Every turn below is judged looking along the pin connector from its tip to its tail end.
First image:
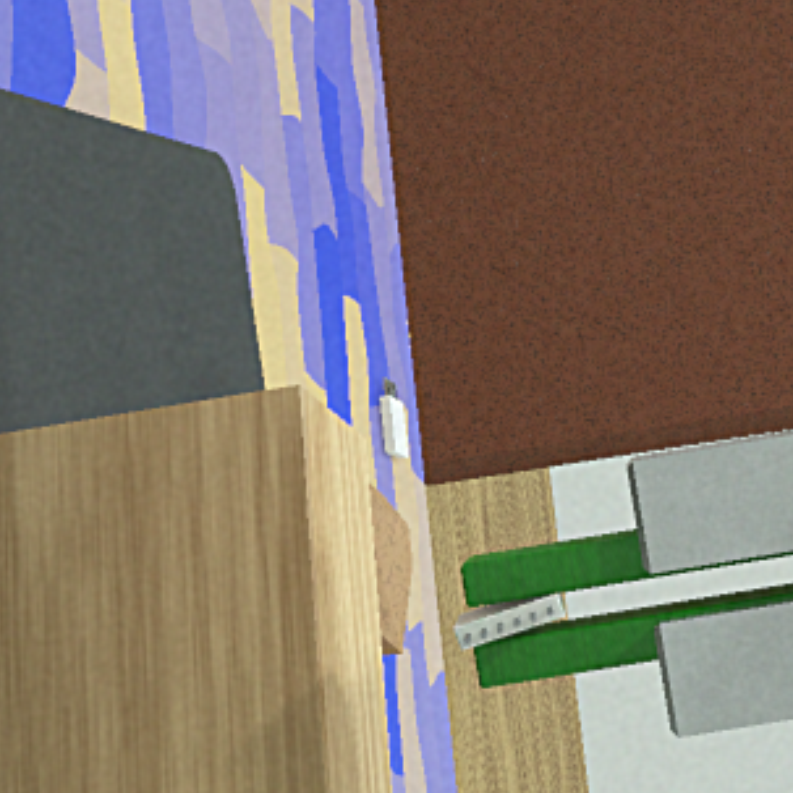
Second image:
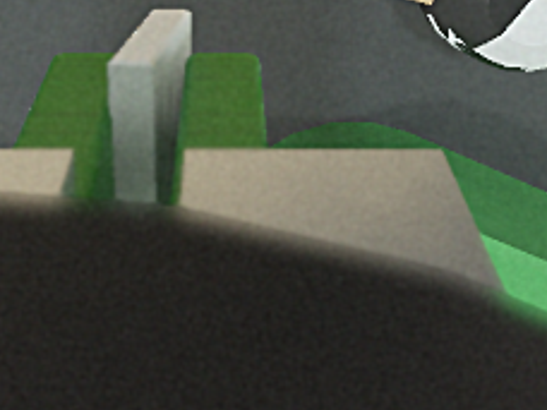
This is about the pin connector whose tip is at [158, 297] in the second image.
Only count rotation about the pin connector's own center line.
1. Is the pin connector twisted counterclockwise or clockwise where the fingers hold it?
Counterclockwise
